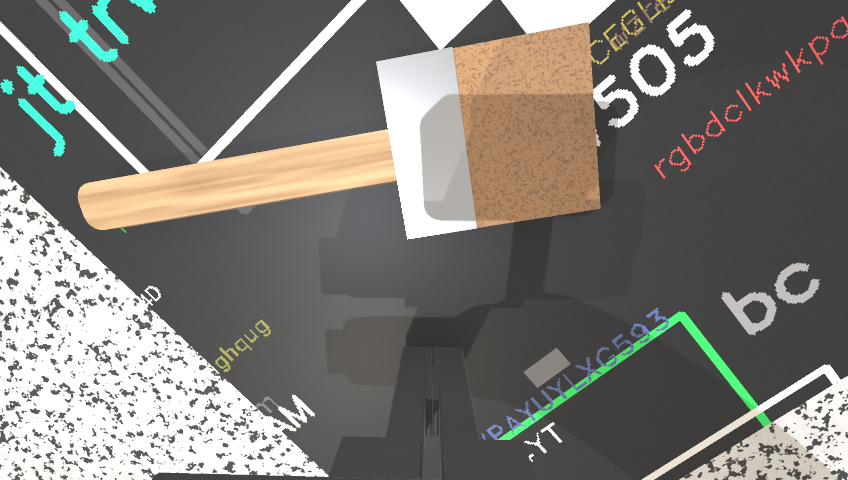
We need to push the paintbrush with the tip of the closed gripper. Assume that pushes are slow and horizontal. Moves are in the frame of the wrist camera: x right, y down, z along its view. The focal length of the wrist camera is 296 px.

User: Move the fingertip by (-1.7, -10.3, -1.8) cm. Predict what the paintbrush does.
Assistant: It slides along with almost no turn.
